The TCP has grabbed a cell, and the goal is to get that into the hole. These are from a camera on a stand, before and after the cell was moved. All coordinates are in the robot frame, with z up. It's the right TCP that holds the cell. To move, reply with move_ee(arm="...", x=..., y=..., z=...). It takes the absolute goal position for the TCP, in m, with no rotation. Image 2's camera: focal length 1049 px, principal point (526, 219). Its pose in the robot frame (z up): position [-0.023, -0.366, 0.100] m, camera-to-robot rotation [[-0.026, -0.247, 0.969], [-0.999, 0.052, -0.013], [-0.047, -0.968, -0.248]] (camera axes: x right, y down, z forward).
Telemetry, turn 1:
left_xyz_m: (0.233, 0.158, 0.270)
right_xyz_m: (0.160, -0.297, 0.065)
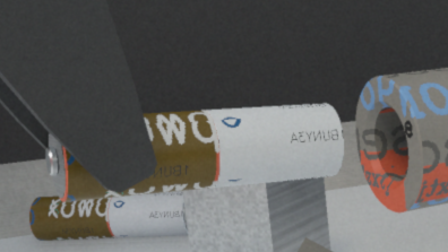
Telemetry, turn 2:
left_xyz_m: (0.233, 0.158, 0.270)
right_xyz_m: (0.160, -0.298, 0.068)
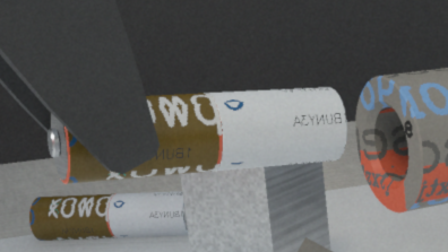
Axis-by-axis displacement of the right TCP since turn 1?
(0.000, -0.001, 0.003)
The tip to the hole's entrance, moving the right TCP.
move_ee(arm="right", x=0.163, y=-0.308, z=0.063)
